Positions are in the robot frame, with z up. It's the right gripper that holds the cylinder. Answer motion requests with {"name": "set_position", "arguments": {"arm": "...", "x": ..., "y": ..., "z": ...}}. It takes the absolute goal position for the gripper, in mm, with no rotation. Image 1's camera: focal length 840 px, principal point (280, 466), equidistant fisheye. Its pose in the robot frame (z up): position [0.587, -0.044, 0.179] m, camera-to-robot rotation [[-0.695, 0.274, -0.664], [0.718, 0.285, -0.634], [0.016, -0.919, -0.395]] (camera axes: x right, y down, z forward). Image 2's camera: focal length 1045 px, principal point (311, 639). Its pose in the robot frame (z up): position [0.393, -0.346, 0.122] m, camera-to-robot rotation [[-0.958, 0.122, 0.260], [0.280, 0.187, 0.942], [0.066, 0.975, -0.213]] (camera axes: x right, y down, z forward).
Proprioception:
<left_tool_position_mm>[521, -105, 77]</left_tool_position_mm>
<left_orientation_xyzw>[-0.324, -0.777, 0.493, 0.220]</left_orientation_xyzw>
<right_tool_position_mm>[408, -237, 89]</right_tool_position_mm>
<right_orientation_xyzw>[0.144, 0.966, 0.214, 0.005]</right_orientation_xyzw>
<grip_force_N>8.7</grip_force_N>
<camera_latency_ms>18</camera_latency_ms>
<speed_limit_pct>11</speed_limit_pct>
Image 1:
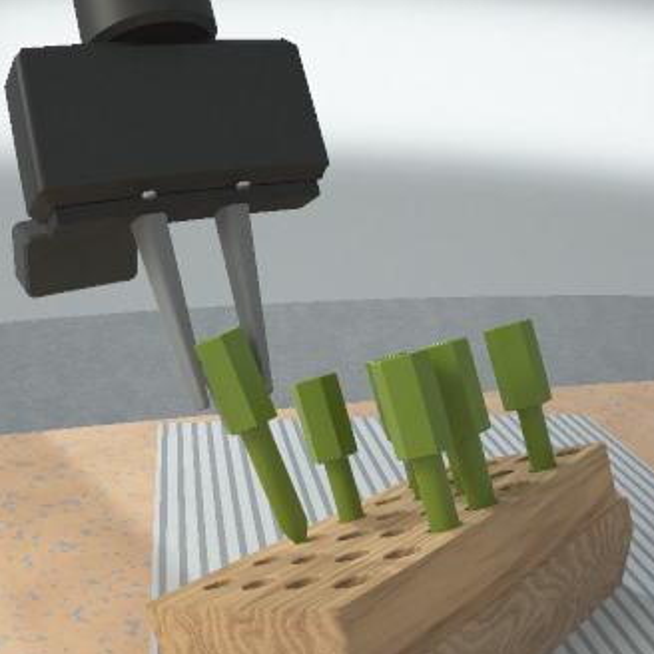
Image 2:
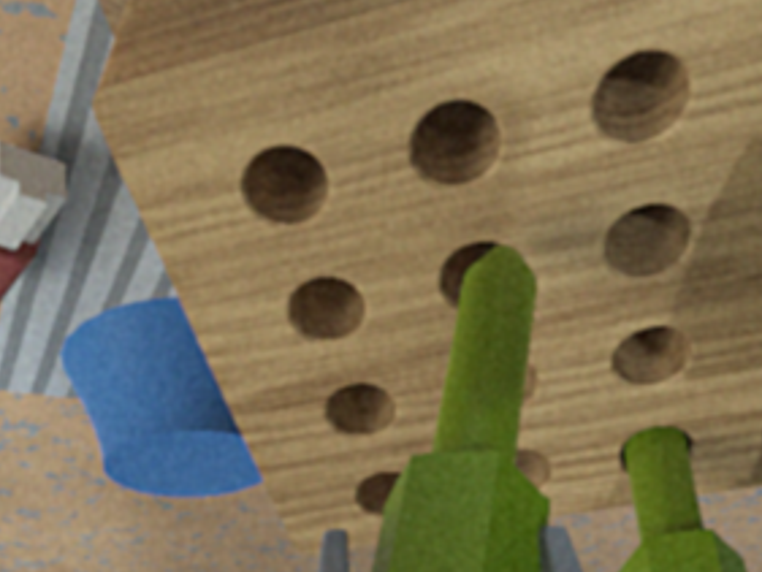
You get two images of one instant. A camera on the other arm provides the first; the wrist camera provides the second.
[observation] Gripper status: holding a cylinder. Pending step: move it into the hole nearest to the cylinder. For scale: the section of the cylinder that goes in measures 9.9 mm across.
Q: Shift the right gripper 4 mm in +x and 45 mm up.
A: {"name": "set_position", "arguments": {"arm": "right", "x": 412, "y": -237, "z": 134}}
